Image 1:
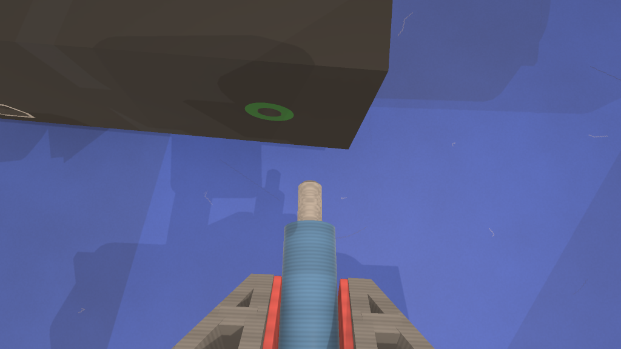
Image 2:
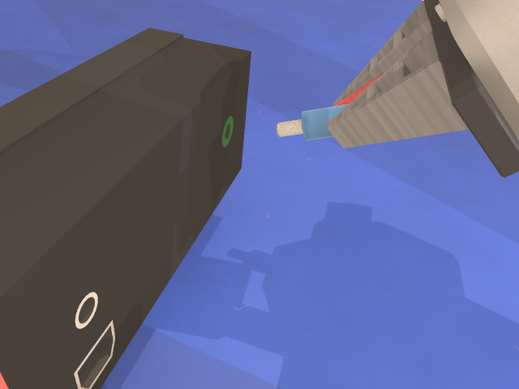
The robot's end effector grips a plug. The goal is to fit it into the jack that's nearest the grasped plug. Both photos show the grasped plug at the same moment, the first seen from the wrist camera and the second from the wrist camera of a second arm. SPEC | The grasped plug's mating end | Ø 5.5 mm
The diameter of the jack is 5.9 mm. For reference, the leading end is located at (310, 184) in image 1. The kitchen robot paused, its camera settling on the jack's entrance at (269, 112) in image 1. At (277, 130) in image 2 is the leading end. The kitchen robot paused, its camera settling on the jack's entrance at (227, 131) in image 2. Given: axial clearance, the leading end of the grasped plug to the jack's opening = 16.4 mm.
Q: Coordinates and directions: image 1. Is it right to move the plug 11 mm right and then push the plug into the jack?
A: No. That move goes the wrong way. Swing the plug's rear end 3° left and 21° to the far side, pivoting on its leading end. Move the plug 11 mm left. Then slide it straight in.
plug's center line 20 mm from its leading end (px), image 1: (309, 271)
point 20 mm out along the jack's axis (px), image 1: (259, 194)
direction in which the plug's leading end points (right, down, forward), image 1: [0.01, -0.88, 0.48]
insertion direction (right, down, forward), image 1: [0.10, -0.99, 0.14]
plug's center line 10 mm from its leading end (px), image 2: (302, 126)
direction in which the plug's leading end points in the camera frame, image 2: [-0.95, 0.10, 0.31]
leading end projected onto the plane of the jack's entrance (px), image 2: (237, 121)
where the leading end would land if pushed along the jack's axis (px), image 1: (316, 117)
